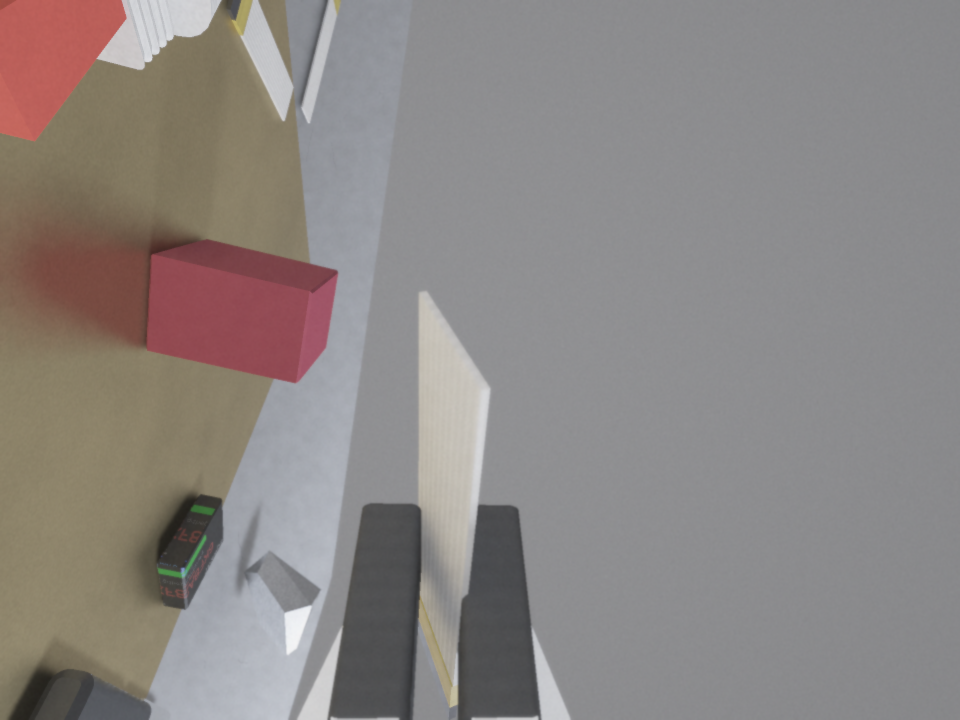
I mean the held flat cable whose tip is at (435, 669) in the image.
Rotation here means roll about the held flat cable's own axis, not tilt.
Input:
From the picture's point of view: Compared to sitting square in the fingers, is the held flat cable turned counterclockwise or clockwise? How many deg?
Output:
counterclockwise, 22 degrees
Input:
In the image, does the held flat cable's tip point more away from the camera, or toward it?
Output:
away
